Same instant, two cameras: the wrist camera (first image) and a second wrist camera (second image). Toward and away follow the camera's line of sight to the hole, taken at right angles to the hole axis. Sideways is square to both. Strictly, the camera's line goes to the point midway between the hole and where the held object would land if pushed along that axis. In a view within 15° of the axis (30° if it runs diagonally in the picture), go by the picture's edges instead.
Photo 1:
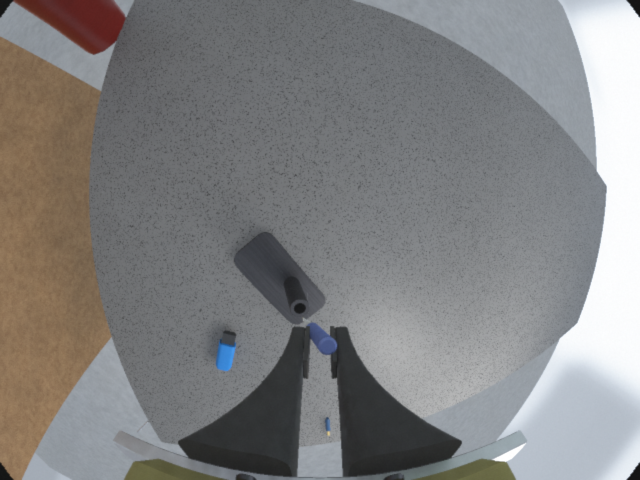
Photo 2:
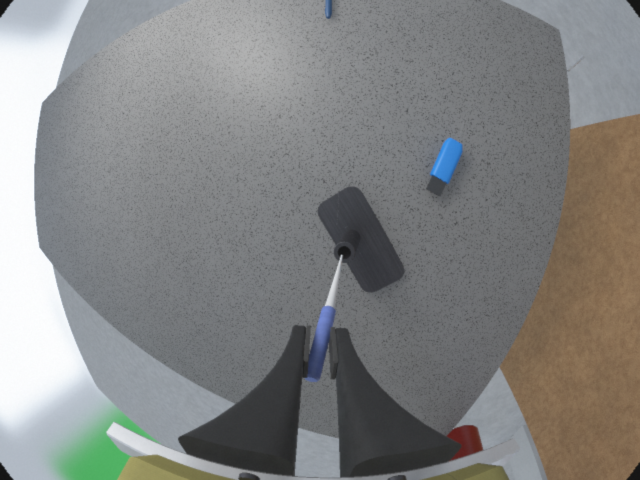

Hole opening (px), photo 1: x=299, y=308
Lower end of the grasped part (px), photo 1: x=302, y=317
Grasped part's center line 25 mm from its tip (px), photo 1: x=307, y=322
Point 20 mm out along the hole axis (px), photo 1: x=304, y=320
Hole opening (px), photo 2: x=344, y=252
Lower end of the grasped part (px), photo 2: x=341, y=255
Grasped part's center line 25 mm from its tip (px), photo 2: x=335, y=280
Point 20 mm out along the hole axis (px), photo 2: x=340, y=260
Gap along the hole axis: 13.0 mm
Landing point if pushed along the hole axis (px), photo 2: x=344, y=250
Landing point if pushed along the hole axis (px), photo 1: x=300, y=310
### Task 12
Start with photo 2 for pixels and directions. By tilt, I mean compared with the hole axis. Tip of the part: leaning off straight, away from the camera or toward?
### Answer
Toward
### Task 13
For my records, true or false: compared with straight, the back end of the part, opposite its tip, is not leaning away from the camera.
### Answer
False
